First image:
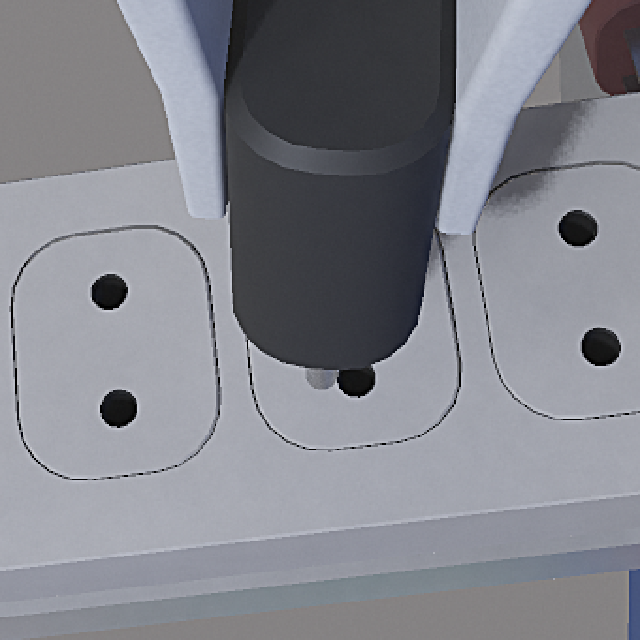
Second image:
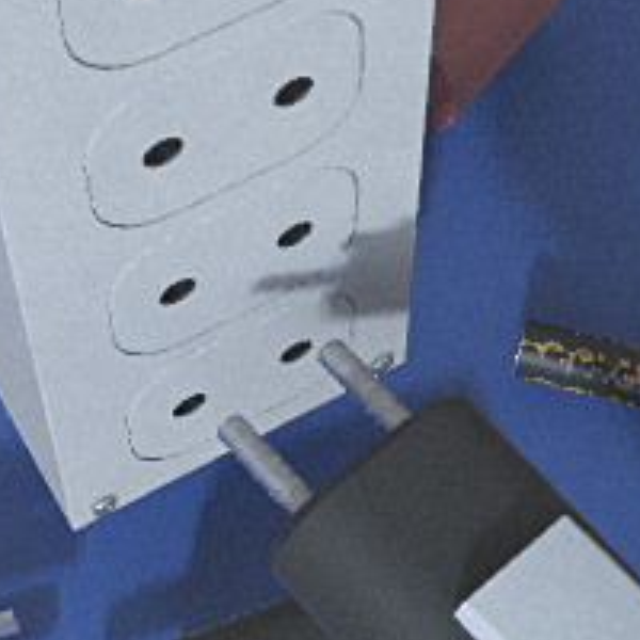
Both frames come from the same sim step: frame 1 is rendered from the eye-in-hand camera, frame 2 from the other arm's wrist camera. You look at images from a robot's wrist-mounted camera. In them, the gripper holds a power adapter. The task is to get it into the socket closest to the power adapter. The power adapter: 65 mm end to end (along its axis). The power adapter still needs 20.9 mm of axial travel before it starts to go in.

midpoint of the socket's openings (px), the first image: [348, 318]
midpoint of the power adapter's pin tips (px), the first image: [325, 316]
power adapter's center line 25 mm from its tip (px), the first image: [330, 223]
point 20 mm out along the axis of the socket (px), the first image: [340, 282]
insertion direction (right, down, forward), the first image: [0.14, 0.33, 0.93]
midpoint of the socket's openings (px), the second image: [236, 263]
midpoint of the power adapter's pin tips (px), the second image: [277, 384]
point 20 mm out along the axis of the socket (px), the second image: [305, 372]
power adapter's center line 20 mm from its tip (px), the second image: [375, 489]
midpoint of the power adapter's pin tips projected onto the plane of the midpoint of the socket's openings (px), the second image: [205, 268]
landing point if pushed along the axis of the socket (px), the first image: [334, 351]
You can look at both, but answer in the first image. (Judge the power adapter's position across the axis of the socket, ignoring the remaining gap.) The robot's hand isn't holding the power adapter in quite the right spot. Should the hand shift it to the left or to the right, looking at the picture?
It should shift it to the right.
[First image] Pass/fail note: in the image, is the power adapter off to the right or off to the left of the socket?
Off to the left
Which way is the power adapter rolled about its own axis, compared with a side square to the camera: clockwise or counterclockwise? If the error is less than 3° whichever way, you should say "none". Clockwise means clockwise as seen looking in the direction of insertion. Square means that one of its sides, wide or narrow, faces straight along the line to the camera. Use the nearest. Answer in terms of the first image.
none
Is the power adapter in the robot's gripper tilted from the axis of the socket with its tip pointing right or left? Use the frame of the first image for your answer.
left
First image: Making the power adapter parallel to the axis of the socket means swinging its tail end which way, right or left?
left
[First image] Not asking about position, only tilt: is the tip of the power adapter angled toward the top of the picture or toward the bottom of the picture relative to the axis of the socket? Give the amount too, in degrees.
14° down
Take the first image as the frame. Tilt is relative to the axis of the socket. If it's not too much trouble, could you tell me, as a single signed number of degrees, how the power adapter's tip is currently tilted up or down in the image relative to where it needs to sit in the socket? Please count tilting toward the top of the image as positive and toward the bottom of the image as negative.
-14°
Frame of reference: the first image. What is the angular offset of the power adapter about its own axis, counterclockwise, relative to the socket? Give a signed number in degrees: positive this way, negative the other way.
-10
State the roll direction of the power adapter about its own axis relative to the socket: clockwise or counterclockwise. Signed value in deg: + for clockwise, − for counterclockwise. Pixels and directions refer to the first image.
+10
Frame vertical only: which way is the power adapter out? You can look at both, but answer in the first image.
Toward the bottom
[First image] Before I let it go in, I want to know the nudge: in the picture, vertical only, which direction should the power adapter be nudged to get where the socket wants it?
Up
